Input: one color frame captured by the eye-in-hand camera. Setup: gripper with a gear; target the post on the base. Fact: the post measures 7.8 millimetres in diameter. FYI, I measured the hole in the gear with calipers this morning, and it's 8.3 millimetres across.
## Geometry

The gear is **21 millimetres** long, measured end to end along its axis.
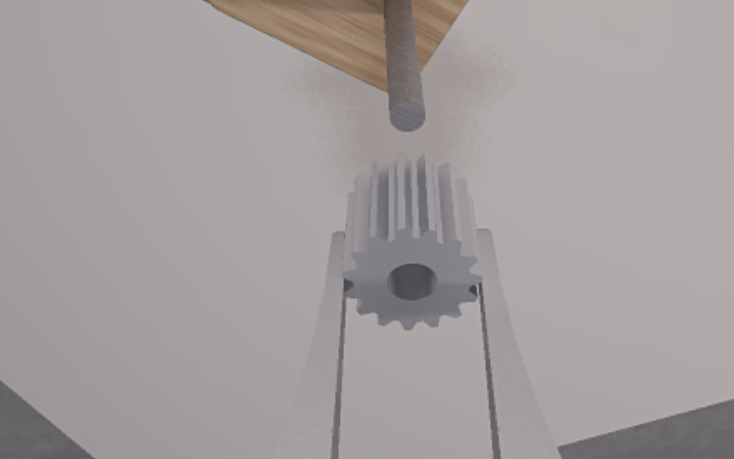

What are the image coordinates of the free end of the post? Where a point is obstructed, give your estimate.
(407, 116)
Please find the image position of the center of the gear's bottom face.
(410, 202)
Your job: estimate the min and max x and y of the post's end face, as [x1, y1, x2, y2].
[389, 101, 425, 131]
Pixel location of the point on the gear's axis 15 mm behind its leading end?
(411, 258)
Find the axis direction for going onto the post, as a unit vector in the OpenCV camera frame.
[-0.05, -0.61, 0.79]
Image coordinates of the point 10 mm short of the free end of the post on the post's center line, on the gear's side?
(409, 142)
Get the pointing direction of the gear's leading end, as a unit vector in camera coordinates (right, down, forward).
[-0.02, -0.61, 0.79]
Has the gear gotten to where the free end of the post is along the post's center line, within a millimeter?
no
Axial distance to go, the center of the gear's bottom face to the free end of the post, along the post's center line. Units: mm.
29 mm
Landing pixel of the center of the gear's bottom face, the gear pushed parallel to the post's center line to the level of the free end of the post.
(403, 117)
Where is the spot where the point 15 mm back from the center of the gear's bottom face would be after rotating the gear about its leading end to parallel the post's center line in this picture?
(414, 258)
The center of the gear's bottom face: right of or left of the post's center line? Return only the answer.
left
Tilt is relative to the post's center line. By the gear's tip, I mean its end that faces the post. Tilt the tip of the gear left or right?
Left
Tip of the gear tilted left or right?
Right
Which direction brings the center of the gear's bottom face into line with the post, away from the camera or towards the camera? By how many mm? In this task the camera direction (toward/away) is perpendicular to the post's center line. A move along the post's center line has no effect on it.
0 mm
